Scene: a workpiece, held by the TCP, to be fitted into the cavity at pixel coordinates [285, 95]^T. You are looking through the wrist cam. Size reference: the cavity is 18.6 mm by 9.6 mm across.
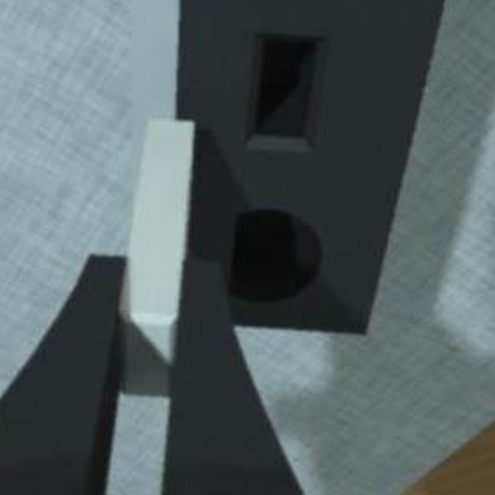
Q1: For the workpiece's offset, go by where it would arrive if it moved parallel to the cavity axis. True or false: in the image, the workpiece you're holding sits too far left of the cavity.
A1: True
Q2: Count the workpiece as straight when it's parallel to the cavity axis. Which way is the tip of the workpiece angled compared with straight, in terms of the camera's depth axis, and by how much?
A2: Toward the camera, 3.2°
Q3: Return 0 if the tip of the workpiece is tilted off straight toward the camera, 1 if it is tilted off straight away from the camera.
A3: 0
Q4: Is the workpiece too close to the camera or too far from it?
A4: Too far
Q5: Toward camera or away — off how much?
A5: 10.4 mm away from the camera.
